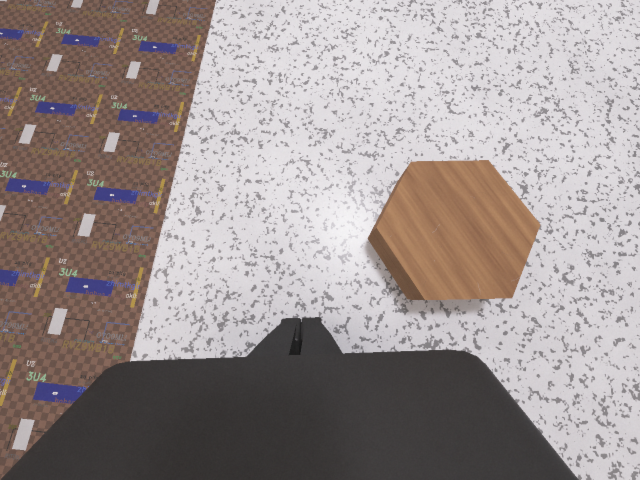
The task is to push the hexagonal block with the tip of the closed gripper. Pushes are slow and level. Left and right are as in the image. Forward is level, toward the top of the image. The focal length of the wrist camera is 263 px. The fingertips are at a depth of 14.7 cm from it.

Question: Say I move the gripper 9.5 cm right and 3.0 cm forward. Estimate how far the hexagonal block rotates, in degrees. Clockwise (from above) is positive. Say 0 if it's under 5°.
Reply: -42

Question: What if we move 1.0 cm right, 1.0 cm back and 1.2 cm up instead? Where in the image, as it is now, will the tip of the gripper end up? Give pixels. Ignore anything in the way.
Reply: (319, 349)
